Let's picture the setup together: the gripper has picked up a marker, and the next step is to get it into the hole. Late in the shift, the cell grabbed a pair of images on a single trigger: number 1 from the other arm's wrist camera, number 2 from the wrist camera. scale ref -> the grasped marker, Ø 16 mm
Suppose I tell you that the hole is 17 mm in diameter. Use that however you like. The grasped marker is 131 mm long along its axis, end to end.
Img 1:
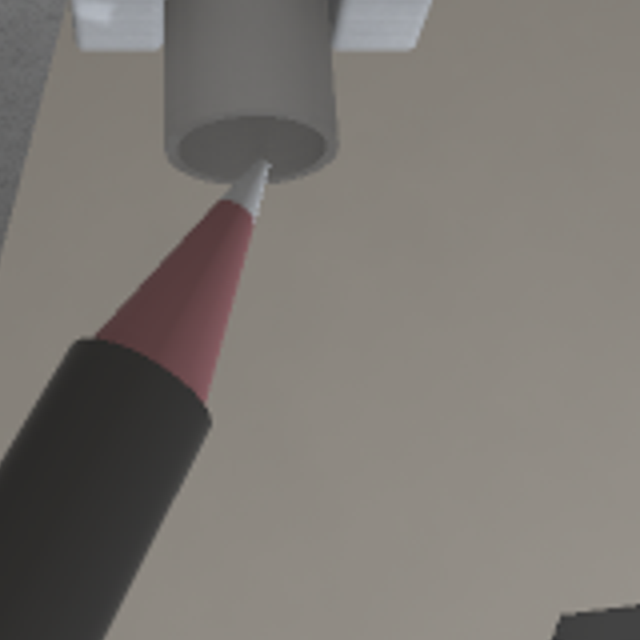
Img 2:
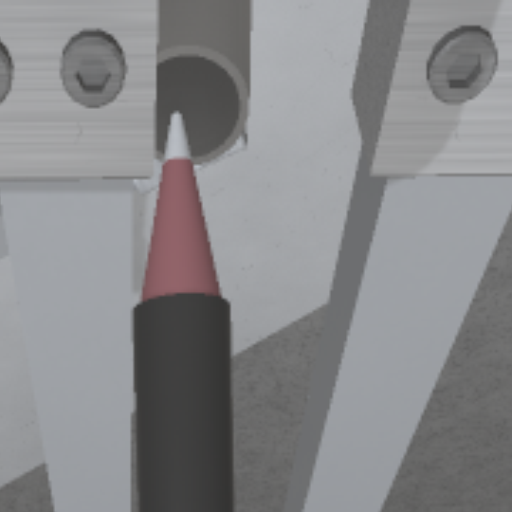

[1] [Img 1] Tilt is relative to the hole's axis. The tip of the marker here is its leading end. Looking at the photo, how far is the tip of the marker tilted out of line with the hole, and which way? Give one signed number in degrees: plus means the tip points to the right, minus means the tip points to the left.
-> 26°
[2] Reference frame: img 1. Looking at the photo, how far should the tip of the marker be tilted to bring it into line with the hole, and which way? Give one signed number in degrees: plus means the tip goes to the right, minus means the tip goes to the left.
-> -26°
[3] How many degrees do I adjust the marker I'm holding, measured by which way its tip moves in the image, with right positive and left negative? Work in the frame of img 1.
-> -26°
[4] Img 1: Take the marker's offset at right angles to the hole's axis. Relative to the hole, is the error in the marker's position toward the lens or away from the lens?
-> Toward the lens
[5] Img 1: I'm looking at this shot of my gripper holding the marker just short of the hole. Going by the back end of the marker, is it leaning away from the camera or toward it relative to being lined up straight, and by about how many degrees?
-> Toward the camera, 11°
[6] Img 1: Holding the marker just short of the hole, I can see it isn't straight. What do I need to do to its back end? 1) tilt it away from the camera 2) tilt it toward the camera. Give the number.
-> 1
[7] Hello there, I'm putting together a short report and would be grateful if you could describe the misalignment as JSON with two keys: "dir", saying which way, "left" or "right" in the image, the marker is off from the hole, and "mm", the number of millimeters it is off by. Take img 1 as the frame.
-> {"dir": "right", "mm": 1}
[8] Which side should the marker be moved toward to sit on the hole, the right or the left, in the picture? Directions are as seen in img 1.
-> left
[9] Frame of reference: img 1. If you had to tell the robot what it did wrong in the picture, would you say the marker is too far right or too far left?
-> I'd say it's too far right.
